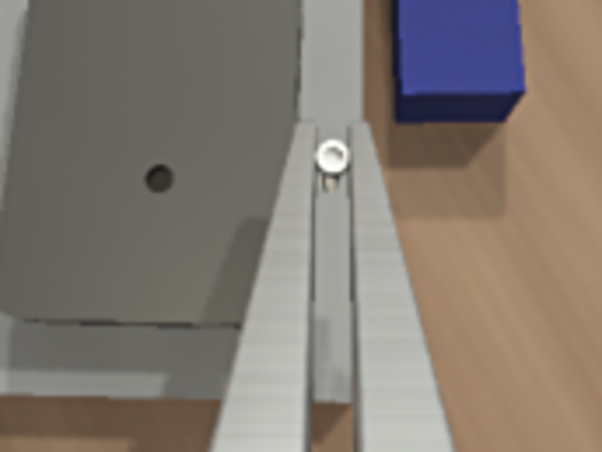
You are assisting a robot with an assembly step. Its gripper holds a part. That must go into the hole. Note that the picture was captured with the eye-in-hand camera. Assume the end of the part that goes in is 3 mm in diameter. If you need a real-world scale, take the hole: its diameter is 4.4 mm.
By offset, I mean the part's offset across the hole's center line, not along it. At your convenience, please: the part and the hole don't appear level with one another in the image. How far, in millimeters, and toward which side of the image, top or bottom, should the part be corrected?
Toward the top, 1.8 mm
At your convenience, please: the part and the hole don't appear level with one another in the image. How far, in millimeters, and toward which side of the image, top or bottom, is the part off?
Toward the bottom, 1.8 mm
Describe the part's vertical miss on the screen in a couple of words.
Too far down
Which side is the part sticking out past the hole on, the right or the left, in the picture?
right
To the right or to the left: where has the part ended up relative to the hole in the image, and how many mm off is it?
To the right, 25.9 mm
